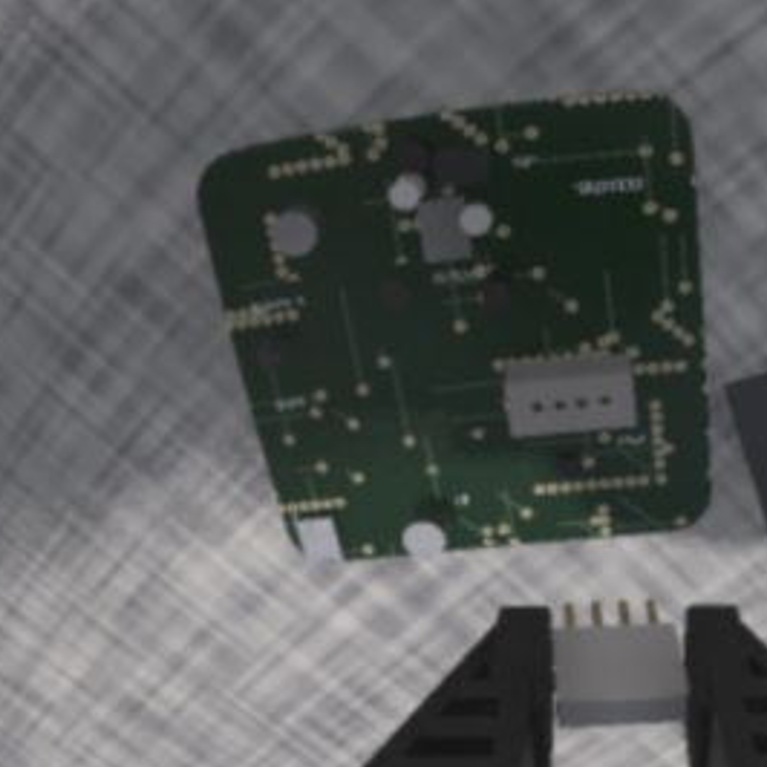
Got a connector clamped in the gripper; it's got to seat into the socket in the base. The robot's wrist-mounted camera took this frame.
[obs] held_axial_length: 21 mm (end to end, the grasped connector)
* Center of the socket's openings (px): (570, 405)
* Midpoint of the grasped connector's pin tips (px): (609, 604)
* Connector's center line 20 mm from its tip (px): (622, 708)
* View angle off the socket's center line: 26°
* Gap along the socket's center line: 38 mm
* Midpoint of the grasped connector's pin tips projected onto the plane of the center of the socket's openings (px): (605, 462)
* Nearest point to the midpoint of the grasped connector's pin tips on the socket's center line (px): (565, 538)

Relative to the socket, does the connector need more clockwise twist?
No.

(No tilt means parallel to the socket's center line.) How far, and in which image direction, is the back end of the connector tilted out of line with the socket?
4° to the right

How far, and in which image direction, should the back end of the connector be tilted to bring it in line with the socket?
4° to the left

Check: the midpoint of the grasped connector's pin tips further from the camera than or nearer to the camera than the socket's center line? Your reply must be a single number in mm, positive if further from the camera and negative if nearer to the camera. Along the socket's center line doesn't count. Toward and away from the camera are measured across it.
10
